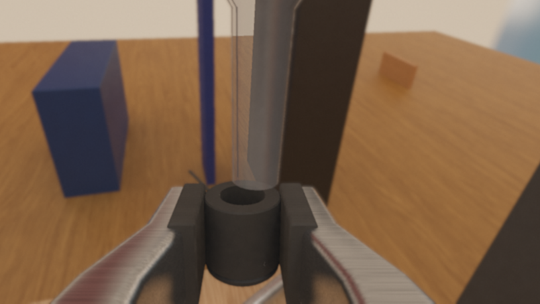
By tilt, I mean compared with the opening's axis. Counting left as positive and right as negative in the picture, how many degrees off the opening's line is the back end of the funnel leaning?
-2°
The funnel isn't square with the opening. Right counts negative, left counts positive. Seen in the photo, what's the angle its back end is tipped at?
-2°
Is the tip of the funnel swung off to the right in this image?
No.
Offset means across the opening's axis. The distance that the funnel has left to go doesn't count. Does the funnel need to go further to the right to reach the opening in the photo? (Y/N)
N
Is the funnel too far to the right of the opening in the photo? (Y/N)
Y
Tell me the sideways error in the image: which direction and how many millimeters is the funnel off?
Right, 2.8 mm
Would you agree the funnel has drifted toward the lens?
Yes
